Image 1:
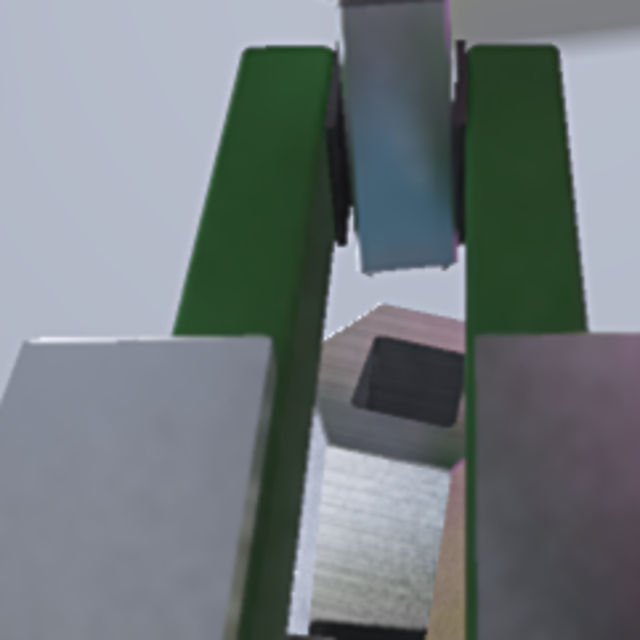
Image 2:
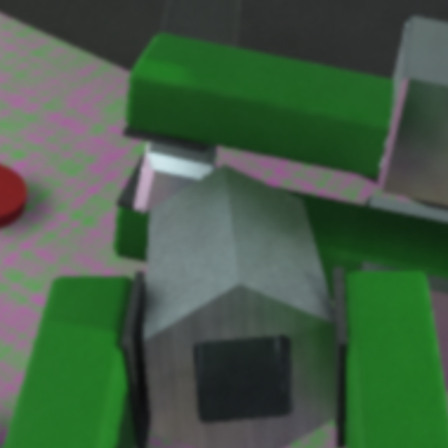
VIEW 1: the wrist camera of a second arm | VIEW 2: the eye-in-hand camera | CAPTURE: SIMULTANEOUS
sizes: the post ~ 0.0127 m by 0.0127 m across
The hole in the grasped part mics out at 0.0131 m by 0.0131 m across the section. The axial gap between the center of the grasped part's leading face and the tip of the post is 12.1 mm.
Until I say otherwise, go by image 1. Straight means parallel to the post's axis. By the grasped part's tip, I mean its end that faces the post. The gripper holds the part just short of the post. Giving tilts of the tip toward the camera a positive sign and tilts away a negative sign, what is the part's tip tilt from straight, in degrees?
-3°
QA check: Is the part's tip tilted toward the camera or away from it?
The tip is tilted 3° away from the camera.
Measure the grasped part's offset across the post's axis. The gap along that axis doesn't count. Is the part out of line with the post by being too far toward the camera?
Yes
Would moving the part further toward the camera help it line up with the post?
No
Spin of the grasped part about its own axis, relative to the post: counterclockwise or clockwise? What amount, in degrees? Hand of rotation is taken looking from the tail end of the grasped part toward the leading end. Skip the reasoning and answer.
counterclockwise, 16°
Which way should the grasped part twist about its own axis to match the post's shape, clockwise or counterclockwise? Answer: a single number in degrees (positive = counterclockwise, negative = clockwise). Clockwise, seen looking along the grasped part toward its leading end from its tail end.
-16
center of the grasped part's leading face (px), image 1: [412, 379]
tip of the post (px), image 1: [406, 247]
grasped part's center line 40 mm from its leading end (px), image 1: [383, 607]
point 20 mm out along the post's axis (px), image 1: [412, 362]
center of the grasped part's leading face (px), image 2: [228, 243]
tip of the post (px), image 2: [173, 194]
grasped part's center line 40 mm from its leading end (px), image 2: [243, 374]
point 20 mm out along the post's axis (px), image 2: [163, 258]
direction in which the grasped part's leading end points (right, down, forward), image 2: [-0.12, -0.39, 0.91]
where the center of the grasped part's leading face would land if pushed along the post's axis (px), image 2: [230, 205]
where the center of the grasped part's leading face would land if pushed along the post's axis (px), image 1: [408, 305]
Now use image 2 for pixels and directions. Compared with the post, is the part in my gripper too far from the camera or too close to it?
It's too far from the camera.
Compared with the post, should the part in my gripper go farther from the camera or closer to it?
It should go closer to the camera.
